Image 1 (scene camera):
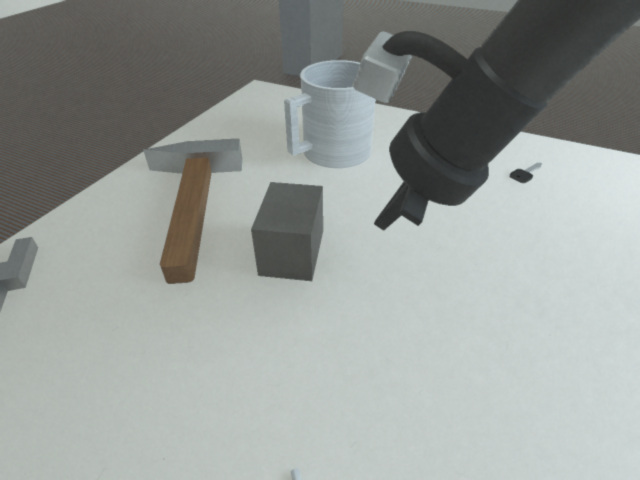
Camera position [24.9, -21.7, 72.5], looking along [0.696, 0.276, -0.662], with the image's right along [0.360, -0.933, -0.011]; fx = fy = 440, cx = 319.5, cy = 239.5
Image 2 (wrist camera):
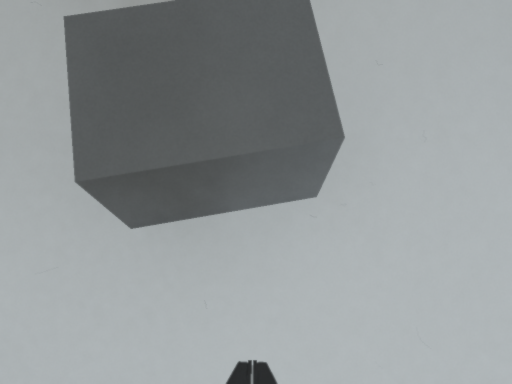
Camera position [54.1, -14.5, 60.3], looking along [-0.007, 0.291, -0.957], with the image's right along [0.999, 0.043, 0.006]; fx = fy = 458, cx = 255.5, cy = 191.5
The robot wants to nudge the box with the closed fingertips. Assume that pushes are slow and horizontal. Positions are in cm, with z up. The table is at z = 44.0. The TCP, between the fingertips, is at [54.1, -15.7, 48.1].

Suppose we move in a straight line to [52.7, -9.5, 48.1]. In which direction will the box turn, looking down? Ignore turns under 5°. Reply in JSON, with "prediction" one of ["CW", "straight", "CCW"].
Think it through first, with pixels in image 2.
The push goes from [252, 379] to [213, 146].
In image 2, it goes mostly up.
The center of mass is at [208, 119]. Projected to the push's height, it's at [203, 99].
The push's line passes through the center of mass.
Pushing up, through the center of mass, slides it with almost no turn.
Answer: {"prediction": "straight"}

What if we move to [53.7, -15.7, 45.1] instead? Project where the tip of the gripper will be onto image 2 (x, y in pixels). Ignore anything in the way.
[239, 369]

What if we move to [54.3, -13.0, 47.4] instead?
[263, 274]

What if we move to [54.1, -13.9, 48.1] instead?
[255, 305]
